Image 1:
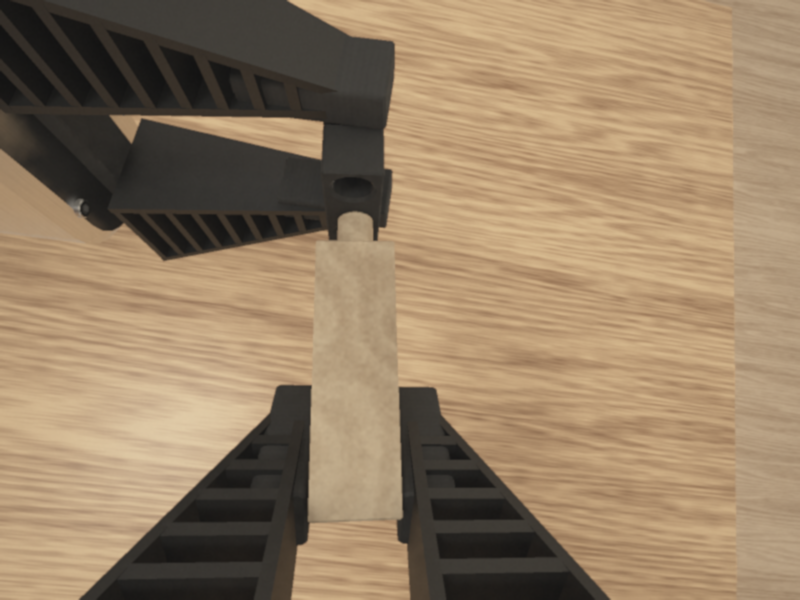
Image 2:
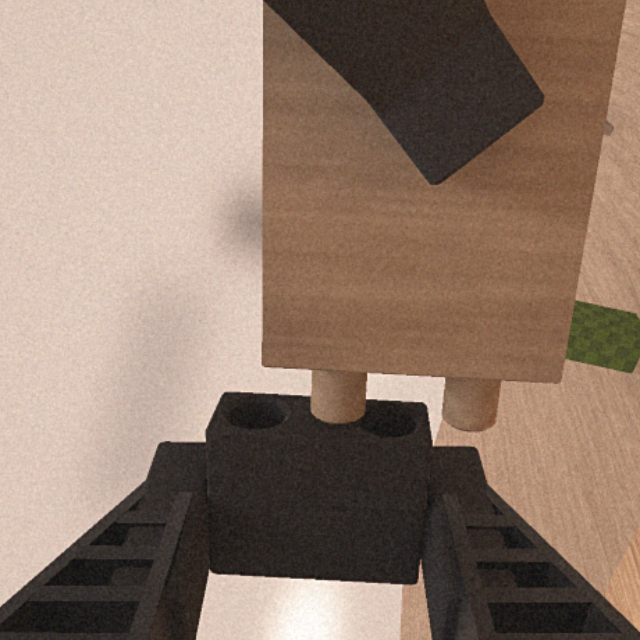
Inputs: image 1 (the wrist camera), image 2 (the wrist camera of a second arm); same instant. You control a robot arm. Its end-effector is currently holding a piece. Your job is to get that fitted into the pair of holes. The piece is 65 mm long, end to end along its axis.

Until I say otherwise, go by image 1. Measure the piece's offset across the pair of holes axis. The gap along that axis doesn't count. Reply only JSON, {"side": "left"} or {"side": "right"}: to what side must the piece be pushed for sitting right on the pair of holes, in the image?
{"side": "left"}
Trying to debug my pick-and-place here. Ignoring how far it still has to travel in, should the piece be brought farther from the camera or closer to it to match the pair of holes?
Closer
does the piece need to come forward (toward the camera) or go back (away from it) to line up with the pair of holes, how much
forward, 12.2 mm
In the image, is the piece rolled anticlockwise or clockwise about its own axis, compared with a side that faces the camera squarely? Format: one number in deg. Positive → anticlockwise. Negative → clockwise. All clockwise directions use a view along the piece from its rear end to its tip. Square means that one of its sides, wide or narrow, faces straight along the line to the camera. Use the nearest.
0
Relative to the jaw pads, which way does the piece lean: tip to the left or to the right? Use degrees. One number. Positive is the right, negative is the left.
-2
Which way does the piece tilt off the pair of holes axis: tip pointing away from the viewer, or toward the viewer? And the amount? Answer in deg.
0°
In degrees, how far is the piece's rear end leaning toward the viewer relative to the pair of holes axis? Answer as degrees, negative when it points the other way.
0
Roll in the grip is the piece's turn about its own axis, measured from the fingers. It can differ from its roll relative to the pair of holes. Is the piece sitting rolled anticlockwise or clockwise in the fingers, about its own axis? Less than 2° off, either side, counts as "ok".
ok
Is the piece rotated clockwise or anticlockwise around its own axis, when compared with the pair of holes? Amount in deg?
0°
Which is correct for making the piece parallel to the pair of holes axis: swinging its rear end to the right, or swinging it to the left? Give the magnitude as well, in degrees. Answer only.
1° left
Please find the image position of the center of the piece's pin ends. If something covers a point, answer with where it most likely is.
[355, 237]
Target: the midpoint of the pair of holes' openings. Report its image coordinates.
[353, 213]
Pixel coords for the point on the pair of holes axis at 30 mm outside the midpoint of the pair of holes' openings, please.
[350, 338]
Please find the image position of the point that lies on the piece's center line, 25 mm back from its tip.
[355, 331]
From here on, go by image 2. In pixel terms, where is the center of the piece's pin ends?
[402, 416]
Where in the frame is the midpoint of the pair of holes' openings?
[322, 415]
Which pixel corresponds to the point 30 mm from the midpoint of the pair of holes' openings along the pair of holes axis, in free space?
[329, 219]
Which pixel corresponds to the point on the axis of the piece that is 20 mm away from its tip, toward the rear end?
[413, 291]
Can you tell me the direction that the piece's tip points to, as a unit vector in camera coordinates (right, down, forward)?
[-0.05, 0.94, 0.34]
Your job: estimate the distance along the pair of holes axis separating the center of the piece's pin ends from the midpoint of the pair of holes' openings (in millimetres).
0.2
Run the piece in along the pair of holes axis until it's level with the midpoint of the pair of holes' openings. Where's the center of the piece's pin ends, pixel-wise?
[402, 418]
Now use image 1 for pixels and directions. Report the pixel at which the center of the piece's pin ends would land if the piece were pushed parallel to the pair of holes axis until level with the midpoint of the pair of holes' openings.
[355, 236]
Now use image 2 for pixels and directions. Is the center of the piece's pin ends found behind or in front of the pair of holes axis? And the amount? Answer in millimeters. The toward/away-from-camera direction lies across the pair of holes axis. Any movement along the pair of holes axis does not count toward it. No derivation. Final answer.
0.7 mm behind
